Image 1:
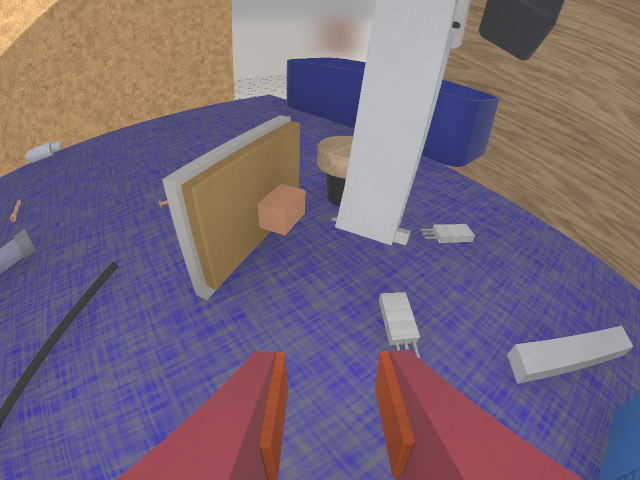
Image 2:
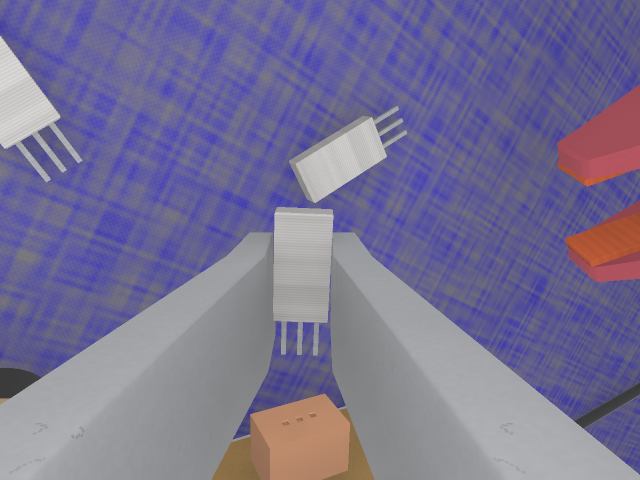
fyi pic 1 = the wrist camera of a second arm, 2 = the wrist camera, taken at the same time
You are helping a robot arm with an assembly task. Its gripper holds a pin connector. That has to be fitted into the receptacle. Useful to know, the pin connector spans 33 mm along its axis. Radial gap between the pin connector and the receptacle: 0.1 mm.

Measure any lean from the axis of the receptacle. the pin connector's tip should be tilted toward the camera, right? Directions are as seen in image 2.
yes
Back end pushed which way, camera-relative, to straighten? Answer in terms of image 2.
Away from the camera.
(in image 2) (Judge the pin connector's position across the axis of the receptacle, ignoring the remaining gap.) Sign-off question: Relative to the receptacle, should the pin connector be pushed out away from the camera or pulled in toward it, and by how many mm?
Out away from the camera, 2 mm
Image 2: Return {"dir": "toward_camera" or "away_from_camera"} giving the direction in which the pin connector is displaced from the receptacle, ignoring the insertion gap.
{"dir": "toward_camera"}
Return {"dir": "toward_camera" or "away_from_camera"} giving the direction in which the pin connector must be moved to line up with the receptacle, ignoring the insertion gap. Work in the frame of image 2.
{"dir": "away_from_camera"}
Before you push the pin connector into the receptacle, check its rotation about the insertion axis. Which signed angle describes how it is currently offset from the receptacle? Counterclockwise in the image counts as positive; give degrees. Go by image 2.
-27°
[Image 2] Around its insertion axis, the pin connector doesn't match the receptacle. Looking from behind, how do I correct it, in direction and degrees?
Counter-clockwise by 27°
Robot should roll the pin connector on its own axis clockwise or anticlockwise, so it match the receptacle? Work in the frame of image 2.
anticlockwise
